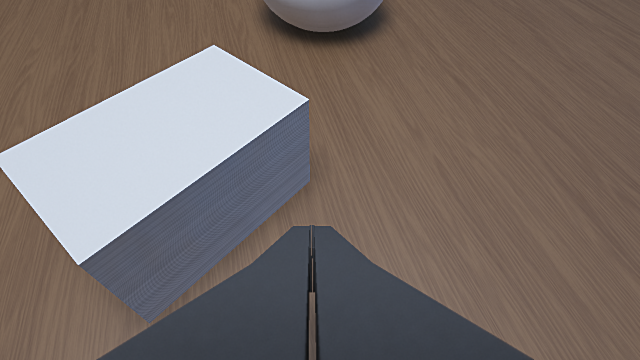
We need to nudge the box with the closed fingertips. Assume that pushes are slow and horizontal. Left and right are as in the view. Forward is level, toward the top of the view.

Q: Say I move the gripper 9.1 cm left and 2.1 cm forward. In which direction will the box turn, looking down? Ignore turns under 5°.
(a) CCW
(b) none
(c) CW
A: c

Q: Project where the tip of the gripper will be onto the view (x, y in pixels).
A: [108, 201]

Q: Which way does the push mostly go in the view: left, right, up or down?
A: left

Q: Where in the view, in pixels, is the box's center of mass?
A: [184, 171]

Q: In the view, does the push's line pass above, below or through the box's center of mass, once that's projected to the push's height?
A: Below it

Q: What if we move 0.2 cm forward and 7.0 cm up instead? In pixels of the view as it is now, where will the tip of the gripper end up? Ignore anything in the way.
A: [311, 108]

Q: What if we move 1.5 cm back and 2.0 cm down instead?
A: [311, 298]
